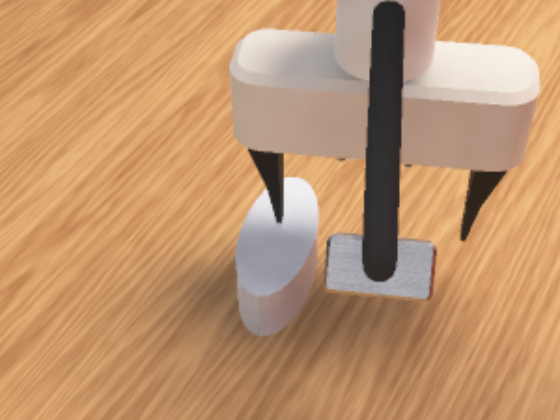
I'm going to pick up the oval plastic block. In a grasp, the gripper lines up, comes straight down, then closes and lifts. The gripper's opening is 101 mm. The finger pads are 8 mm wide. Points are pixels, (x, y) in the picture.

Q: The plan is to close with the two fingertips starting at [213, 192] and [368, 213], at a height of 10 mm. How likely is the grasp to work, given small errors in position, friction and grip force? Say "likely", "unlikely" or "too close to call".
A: unlikely
